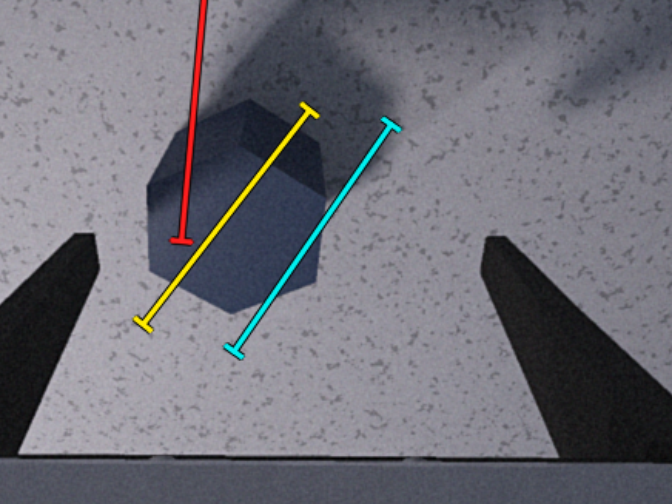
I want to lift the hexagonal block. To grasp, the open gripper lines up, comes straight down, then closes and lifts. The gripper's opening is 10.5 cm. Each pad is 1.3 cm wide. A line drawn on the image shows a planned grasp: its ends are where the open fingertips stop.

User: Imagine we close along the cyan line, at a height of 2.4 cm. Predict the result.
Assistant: It slips out as the fingers close.
